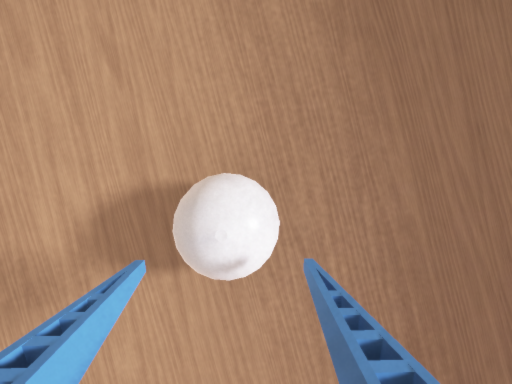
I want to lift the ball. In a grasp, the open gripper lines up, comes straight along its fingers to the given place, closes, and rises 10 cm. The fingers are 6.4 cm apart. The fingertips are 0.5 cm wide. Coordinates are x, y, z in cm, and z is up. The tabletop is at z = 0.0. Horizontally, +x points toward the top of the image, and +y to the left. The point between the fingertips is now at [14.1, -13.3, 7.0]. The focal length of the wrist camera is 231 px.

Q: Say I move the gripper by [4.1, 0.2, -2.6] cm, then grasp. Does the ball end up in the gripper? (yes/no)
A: no

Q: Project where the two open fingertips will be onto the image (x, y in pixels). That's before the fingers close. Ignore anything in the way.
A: [163, 169] and [288, 169]

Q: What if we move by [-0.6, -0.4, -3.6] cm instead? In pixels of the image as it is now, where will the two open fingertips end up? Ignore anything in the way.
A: [182, 254] and [296, 253]

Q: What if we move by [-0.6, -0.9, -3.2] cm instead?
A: [189, 257] and [306, 256]

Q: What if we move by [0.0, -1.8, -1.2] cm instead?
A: [197, 256] and [337, 255]

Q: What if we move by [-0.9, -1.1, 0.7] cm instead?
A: [167, 294] and [336, 291]
